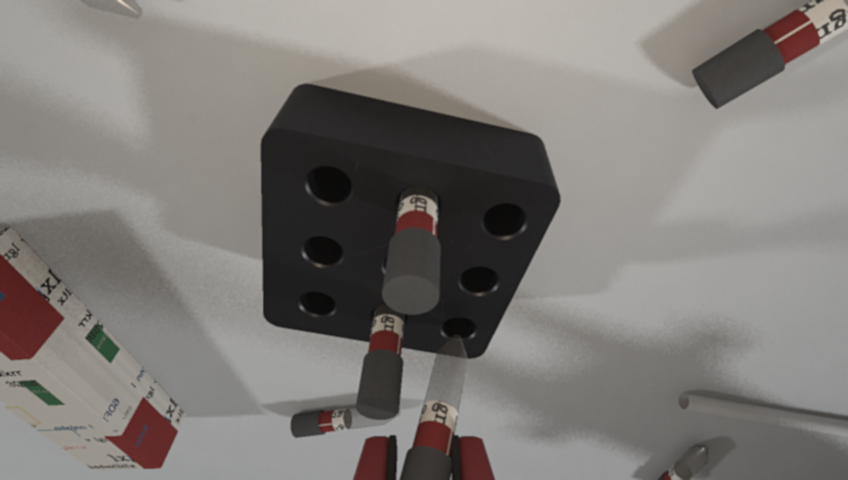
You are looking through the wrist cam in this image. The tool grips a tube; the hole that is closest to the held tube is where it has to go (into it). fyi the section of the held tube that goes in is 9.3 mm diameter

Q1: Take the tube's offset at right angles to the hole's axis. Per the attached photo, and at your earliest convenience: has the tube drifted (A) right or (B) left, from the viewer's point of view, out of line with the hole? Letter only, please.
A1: B
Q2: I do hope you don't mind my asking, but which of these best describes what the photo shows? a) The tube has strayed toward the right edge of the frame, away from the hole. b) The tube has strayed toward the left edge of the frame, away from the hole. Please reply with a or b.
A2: b
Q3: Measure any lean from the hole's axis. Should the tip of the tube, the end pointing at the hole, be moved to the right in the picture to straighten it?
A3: No
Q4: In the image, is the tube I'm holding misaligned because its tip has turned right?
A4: Yes
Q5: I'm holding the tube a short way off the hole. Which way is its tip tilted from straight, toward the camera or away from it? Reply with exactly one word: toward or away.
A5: away
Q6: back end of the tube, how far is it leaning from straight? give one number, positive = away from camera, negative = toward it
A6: -6°
